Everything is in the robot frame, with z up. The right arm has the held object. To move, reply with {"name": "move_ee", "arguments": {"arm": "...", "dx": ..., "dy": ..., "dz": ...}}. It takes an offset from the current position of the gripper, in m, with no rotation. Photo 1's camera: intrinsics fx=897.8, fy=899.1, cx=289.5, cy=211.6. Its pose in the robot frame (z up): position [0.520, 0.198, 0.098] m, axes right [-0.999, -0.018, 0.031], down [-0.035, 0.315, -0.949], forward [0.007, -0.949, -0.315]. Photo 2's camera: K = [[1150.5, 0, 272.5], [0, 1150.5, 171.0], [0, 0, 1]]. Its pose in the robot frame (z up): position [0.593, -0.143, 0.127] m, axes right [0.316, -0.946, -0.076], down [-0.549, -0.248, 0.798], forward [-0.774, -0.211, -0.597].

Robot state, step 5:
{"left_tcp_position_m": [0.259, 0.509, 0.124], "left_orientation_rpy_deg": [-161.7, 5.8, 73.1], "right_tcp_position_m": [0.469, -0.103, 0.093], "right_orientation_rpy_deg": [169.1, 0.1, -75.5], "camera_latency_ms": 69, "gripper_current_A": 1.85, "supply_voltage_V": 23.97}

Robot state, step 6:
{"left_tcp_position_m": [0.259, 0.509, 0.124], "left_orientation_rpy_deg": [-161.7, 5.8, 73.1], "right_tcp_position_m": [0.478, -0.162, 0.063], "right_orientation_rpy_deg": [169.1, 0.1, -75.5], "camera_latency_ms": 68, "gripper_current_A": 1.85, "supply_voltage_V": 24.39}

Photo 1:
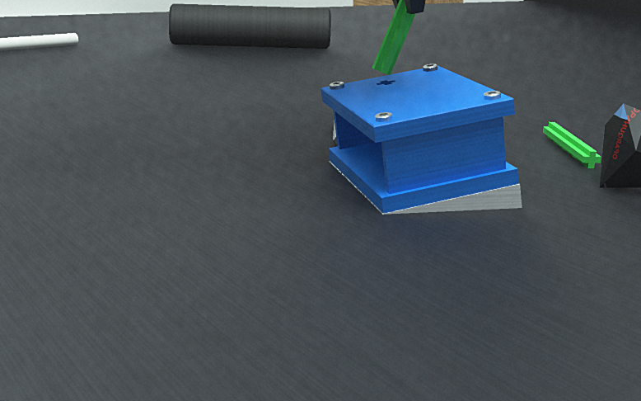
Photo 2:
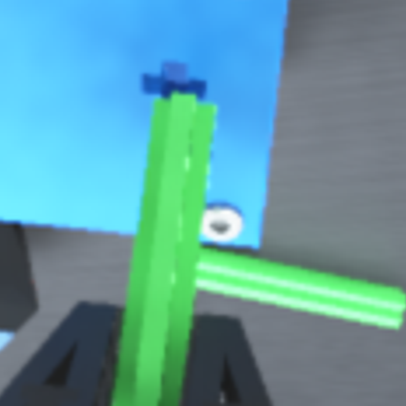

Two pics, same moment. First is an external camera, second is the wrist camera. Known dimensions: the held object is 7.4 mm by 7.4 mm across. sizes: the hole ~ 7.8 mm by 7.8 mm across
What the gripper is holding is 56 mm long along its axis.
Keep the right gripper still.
{"name": "move_ee", "arguments": {"arm": "right", "dx": 0.000, "dy": 0.000, "dz": 0.000}}
